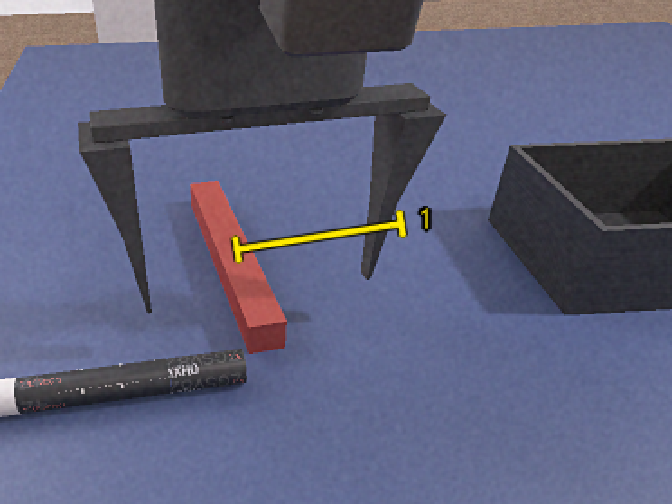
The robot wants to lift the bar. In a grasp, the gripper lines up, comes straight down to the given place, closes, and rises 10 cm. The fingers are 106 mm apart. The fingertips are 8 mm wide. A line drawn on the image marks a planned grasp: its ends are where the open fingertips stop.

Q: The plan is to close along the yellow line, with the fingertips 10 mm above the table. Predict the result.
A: A finger hits the bar on the way in.
